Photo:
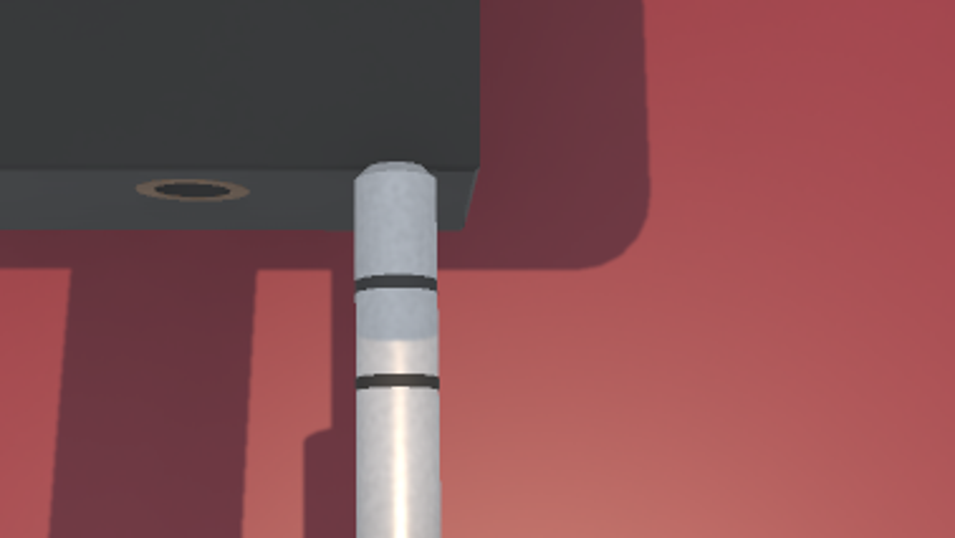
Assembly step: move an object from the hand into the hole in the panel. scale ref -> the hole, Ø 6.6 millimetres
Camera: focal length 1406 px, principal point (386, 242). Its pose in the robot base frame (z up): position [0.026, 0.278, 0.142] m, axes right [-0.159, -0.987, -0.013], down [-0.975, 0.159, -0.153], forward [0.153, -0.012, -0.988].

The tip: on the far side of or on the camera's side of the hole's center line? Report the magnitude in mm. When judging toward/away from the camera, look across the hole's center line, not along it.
12 mm to the camera's side

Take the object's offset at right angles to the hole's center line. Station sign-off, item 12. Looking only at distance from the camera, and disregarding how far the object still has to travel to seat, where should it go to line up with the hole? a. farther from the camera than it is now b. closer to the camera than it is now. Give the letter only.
a

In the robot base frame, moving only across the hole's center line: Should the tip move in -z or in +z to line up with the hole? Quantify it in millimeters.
10 mm -z

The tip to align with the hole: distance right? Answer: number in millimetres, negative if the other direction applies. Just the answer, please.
-17

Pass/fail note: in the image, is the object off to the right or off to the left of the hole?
Off to the right

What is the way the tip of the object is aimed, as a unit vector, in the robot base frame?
[0.99, -0.15, -0.04]

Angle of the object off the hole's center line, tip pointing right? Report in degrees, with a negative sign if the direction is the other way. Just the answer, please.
-1

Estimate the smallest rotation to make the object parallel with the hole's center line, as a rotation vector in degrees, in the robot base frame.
[0, -3, -1]

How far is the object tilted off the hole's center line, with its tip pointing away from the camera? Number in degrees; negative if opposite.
+3

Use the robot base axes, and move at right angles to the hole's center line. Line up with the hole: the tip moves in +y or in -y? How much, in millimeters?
17 mm +y

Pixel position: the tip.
(395, 169)

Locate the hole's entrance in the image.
(192, 190)

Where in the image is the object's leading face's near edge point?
(397, 161)

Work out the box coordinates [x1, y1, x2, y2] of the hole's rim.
[154, 182, 230, 197]

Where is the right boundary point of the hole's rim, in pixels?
(230, 190)

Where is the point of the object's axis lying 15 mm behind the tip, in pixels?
(397, 358)

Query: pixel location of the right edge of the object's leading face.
(423, 169)

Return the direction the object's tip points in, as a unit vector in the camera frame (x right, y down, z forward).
[-0.01, -0.98, 0.20]

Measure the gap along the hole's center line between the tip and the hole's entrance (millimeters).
0

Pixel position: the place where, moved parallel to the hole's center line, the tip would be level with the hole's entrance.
(395, 165)

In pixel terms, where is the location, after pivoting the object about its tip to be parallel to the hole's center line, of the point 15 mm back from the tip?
(394, 359)
